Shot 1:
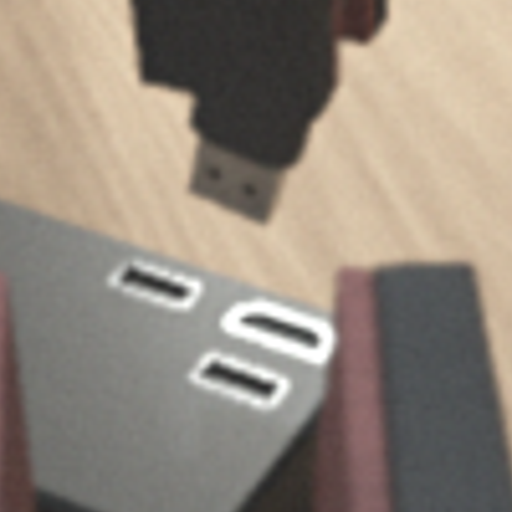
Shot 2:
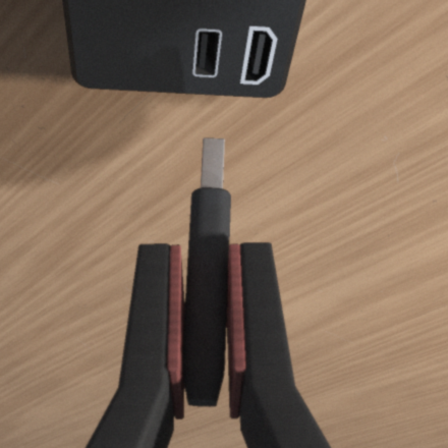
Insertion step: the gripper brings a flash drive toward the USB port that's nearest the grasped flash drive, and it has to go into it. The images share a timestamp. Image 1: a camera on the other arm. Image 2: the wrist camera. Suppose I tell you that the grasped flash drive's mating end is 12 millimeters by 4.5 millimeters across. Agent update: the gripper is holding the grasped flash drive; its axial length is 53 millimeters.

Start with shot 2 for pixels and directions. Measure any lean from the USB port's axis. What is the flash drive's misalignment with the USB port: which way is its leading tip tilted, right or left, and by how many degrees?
Right, 3.8 degrees
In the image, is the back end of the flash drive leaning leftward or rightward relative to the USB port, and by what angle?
Leftward, 3.8°
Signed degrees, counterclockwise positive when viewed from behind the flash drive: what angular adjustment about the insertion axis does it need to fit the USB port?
-5.2
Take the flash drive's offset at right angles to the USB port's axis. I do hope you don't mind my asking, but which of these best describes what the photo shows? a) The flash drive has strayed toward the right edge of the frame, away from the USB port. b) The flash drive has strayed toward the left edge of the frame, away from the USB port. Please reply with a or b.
a
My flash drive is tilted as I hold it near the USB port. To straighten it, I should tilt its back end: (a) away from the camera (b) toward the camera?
b
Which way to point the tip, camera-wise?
Away from the camera.
